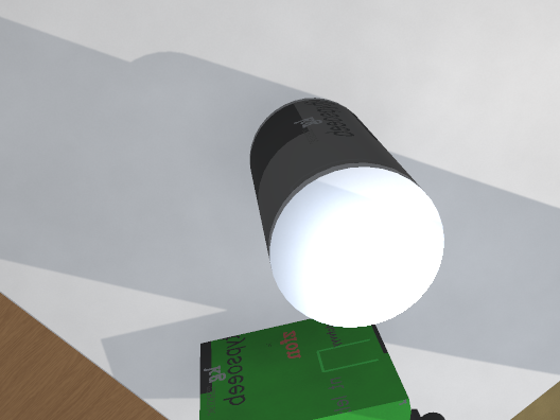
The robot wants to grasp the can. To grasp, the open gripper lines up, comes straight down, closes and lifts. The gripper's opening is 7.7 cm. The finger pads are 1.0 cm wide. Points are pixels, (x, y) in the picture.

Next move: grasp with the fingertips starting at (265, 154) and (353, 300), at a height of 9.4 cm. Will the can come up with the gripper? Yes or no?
Yes
